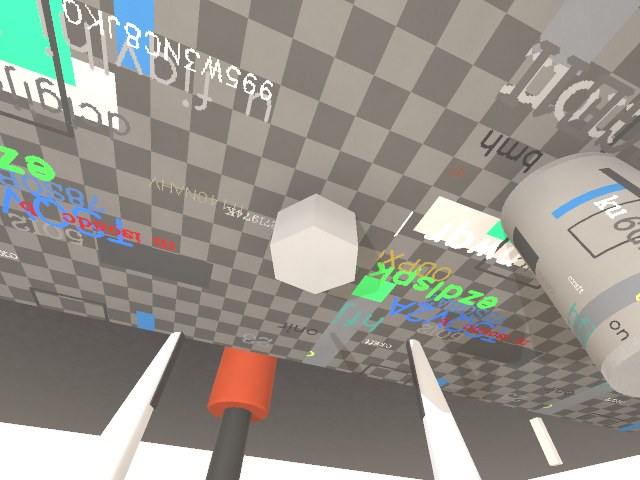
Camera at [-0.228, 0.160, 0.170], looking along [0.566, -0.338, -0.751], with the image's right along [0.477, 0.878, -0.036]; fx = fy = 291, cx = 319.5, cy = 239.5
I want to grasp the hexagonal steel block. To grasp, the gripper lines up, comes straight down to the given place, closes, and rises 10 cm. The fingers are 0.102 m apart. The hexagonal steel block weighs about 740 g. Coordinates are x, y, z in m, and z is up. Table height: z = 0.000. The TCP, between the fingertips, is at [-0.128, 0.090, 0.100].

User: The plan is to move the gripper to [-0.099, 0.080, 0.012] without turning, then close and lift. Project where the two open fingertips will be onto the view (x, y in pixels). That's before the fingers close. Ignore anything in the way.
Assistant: [248, 250] and [383, 253]

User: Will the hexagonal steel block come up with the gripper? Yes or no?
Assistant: Yes
